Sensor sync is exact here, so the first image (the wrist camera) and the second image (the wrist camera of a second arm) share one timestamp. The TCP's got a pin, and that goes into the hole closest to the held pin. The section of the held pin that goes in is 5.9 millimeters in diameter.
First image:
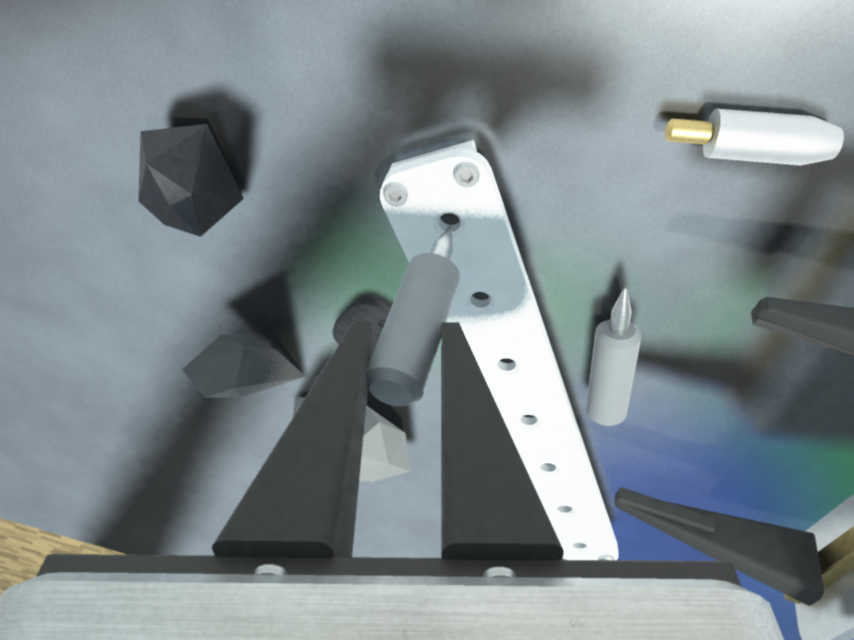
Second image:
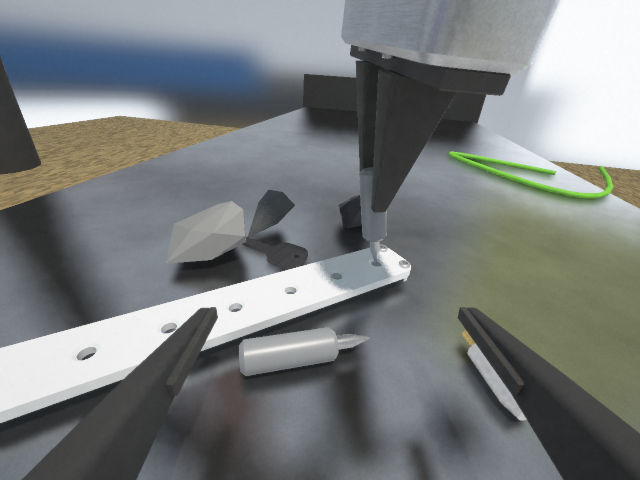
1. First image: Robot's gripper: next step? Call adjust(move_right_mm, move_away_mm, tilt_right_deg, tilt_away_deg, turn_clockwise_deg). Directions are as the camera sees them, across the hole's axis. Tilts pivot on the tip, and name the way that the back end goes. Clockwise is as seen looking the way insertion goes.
adjust(-0.5, -0.5, 6, -10, 0)
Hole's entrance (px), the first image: (448, 224)
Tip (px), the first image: (450, 227)
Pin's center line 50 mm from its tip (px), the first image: (400, 366)
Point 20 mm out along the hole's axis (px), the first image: (441, 266)
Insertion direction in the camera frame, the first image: [0.12, -0.66, 0.74]
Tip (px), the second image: (375, 262)
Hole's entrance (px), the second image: (376, 262)
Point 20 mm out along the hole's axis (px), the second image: (381, 234)
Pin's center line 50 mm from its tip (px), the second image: (372, 183)
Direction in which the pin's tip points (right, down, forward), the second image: [0.11, 0.91, 0.40]
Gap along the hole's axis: 0.2 mm
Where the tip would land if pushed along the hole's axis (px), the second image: (375, 262)
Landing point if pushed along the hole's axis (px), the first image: (450, 226)
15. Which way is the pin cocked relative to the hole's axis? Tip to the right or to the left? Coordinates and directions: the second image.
Right
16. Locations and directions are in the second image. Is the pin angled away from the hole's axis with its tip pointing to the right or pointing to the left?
Right
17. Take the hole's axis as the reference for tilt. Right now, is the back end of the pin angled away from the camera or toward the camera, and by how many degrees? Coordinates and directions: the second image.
Away from the camera, 3 degrees
